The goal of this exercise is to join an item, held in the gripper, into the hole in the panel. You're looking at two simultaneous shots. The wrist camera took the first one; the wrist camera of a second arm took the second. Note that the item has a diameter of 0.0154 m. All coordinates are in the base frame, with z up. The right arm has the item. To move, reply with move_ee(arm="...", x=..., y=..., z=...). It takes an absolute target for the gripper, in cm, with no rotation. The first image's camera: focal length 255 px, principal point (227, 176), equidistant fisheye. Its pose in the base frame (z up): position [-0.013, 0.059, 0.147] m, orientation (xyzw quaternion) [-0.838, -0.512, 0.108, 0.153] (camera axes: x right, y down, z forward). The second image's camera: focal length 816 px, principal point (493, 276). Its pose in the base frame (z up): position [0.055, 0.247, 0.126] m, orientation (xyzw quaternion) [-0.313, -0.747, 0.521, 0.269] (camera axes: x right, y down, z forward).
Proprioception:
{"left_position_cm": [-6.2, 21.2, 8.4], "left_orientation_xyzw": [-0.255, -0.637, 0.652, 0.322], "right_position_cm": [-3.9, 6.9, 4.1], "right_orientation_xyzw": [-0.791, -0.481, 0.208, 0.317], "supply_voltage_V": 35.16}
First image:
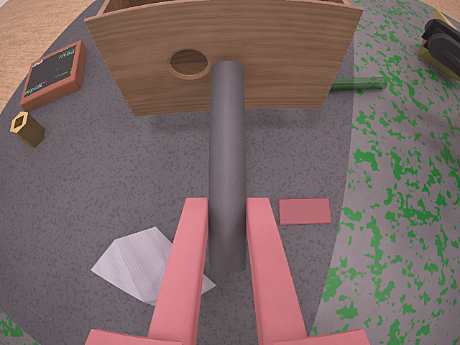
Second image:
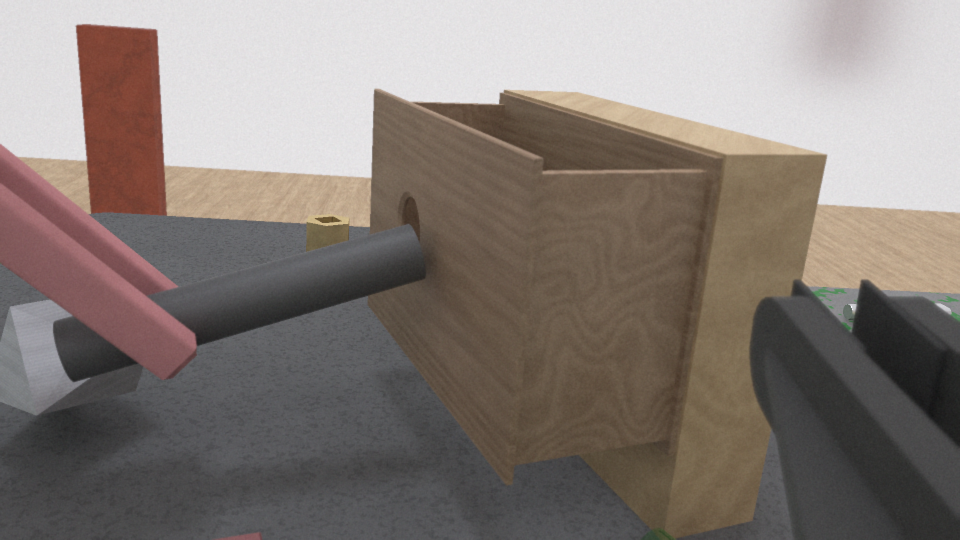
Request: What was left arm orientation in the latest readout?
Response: [-0.255, -0.637, 0.652, 0.322]
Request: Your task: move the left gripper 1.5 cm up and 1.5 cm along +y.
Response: move_ee(arm="left", x=-6.2, y=22.7, z=9.9)
